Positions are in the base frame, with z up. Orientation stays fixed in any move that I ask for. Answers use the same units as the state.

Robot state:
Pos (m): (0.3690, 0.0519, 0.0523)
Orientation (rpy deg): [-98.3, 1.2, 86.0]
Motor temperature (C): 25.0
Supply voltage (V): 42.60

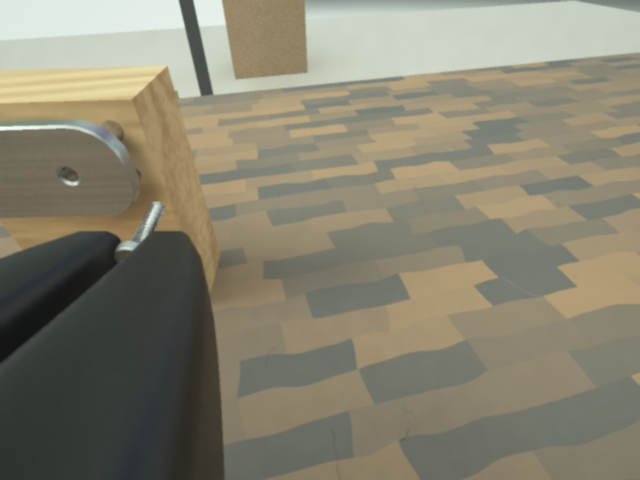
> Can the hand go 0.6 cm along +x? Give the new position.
(0.3750, 0.0519, 0.0523)
